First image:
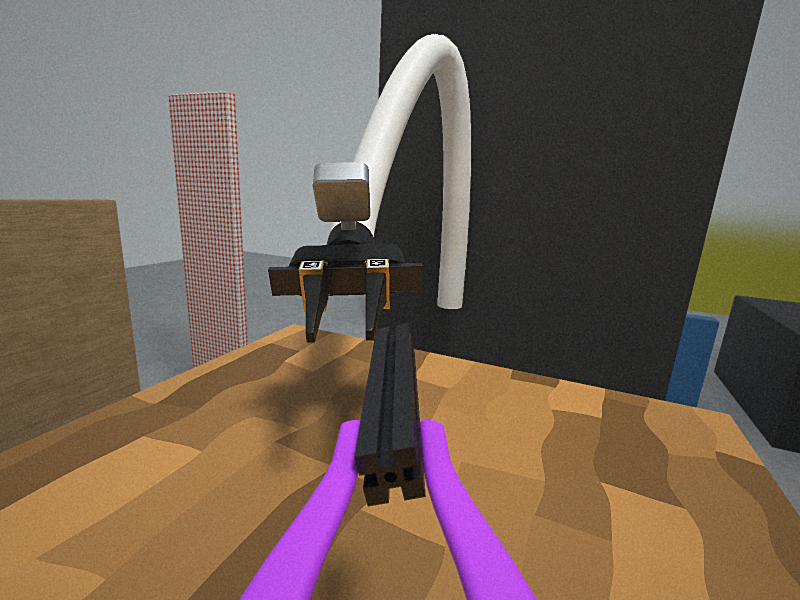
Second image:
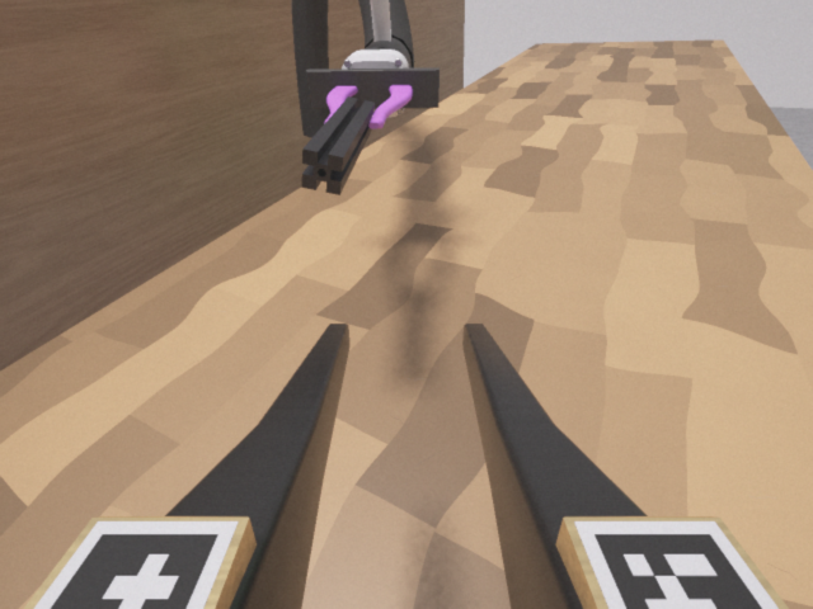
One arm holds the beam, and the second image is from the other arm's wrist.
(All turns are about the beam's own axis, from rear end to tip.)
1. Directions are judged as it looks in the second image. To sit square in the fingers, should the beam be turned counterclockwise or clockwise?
Counterclockwise
